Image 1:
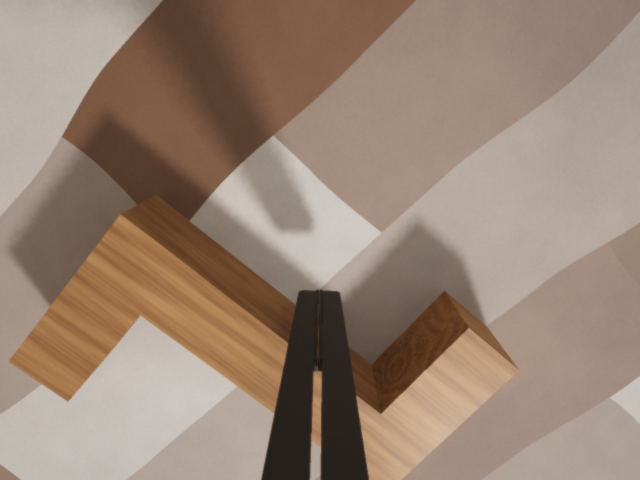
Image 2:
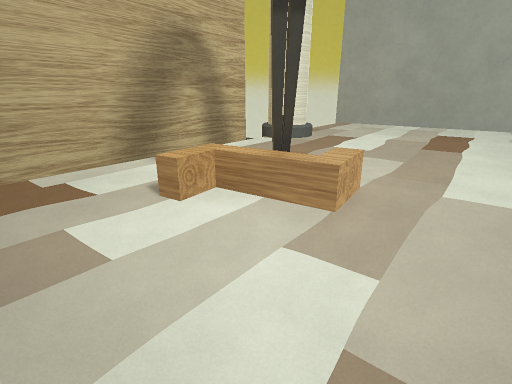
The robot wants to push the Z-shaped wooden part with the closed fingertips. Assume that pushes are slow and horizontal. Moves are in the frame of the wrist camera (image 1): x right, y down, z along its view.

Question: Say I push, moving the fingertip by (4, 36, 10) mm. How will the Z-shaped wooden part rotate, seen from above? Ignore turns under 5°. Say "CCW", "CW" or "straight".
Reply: CW

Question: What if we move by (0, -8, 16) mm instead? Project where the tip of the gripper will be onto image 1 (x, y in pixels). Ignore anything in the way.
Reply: (319, 267)

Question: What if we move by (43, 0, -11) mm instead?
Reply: (467, 299)

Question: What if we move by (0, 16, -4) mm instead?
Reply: (319, 349)
